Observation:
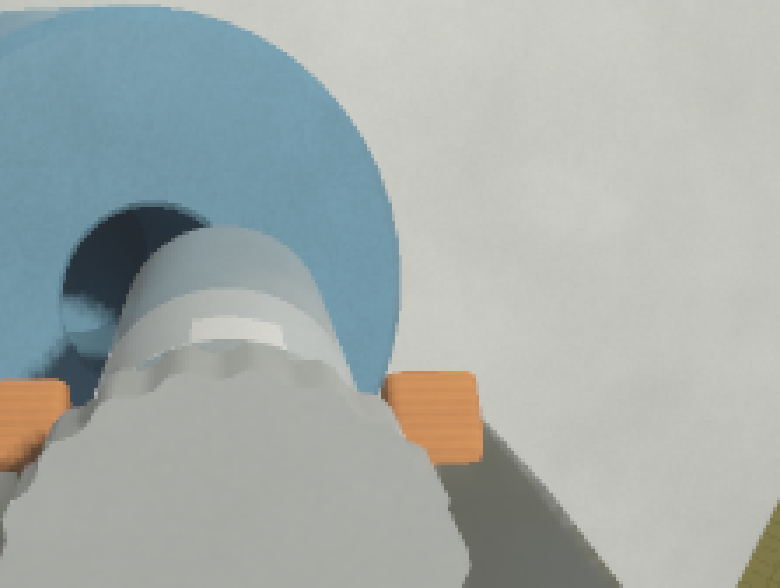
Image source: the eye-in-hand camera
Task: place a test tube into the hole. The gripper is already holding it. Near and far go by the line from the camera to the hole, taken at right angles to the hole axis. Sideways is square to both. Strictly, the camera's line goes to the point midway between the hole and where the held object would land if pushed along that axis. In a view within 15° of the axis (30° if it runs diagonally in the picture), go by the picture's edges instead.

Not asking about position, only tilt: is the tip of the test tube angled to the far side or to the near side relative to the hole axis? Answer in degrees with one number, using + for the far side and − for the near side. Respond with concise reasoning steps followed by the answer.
Tip at [224, 324]
50 mm back along its center line: [226, 431]
If it were straight, that would be at [413, 420]
The difference has a component of 145.8 px to the near side
At about 9.86 px/mm, that's 145.8 / 9.86 = 14.8 mm
Its tail end leans asin(14.8 / 50) = 17° that way, so its tip points to the far side
Answer: 17
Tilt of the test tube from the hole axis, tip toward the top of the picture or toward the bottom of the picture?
up
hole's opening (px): [151, 298]
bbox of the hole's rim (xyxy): [63, 206, 235, 386]
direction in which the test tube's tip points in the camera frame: [-0.01, -0.27, 0.96]
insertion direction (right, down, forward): [-0.35, -0.25, 0.90]
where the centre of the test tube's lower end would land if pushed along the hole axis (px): [157, 290]
